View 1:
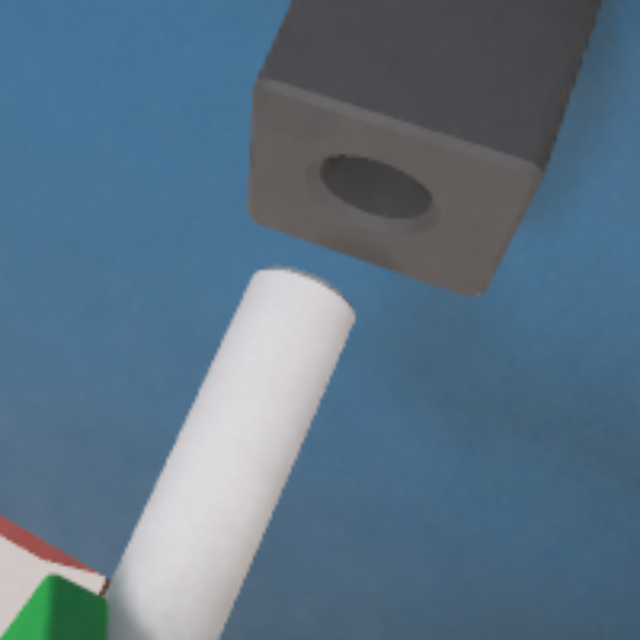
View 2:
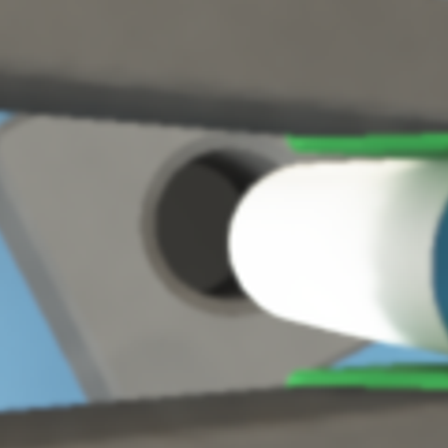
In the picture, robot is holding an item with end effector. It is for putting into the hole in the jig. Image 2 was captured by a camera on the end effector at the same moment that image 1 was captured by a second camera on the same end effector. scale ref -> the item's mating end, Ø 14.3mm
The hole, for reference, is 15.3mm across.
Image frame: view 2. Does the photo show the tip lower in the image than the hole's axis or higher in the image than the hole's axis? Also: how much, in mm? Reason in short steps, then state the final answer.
Tip at (305, 242), hole at (234, 224)
Gap along the axis ≈ 15.0 mm
Pushed straight in, it lands at (274, 243)
Its miss has a component of 18.9 px down in the image
Scale that way ≈ 10.01 px/mm
Offset = 18.9 / 10.01 = 1.9 mm
Answer: 1.9 mm lower
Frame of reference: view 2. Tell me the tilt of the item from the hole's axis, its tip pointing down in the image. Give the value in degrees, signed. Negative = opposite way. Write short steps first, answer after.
Tip at (305, 242)
30 mm back along its center line: (390, 250)
If it were straight, that would be at (383, 239)
The difference has a component of 10.4 px down in the image
At about 12.44 px/mm, that's 10.4 / 12.44 = 0.8 mm
Its back end leans asin(0.8 / 30) = 2° that way, so its tip points up in the image
Answer: -2
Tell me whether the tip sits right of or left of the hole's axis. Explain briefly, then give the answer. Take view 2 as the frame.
Tip at (305, 242), hole at (234, 224)
Gap along the axis ≈ 15.0 mm
Pushed straight in, it lands at (274, 243)
Its miss has a component of 40.2 px right
Scale that way ≈ 9.97 px/mm
Offset = 40.2 / 9.97 = 4.0 mm
Answer: Right
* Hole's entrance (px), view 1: (371, 196)
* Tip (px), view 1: (305, 293)
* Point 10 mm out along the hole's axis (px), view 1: (345, 260)
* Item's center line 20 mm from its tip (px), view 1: (245, 428)
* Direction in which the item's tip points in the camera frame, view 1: [0.43, -0.84, 0.32]
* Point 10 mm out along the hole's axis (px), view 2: (252, 222)
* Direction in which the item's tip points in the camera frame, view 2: [-0.36, -0.03, 0.93]
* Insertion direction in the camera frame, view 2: [-0.34, 0.00, 0.94]
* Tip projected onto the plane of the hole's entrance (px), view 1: (343, 197)
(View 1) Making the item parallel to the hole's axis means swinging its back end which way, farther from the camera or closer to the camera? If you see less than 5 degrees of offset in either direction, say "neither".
neither
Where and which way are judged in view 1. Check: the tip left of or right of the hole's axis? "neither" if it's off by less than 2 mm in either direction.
Left
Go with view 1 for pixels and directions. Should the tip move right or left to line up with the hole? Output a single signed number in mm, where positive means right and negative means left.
3.3
